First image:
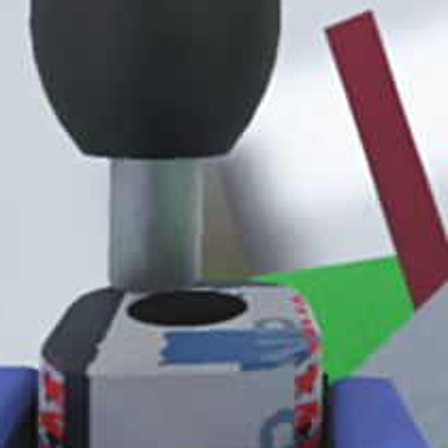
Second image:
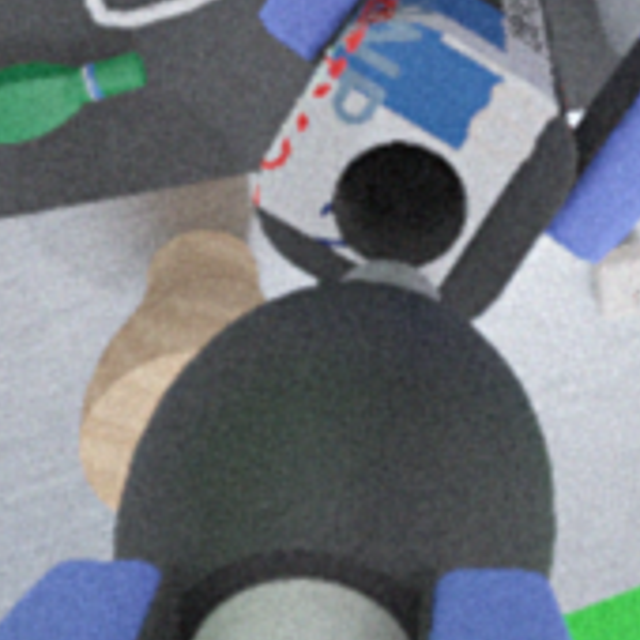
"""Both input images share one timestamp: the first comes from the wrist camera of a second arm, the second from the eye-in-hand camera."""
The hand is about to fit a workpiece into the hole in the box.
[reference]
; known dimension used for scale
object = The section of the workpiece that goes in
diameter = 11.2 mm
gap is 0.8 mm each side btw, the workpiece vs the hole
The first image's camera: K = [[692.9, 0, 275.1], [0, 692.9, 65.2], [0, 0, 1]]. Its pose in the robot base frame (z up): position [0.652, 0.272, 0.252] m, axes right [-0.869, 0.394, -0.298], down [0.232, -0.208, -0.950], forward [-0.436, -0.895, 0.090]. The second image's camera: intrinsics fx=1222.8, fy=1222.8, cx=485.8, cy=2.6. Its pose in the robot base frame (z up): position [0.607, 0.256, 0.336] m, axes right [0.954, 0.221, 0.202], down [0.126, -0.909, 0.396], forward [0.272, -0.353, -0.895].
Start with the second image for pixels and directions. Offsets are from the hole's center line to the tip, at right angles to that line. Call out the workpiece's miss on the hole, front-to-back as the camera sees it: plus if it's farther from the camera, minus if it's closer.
+10.9 mm

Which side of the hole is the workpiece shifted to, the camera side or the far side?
The far side, 10.9 mm.

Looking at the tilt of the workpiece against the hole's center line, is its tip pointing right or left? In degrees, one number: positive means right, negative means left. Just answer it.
1

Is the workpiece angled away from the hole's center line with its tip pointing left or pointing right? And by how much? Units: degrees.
right, 1 degree
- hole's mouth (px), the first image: (187, 307)
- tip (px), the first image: (154, 281)
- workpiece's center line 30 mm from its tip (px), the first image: (158, 37)
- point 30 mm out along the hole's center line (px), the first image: (189, 32)
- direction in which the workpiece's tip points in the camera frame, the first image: [-0.01, 1.00, -0.04]
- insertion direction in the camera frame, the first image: [0.00, 1.00, -0.04]
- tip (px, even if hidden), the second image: (386, 312)
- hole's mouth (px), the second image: (400, 205)
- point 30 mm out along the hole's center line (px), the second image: (368, 351)
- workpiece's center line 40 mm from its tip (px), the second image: (327, 577)
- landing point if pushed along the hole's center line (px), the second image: (386, 311)
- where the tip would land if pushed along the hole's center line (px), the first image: (154, 282)
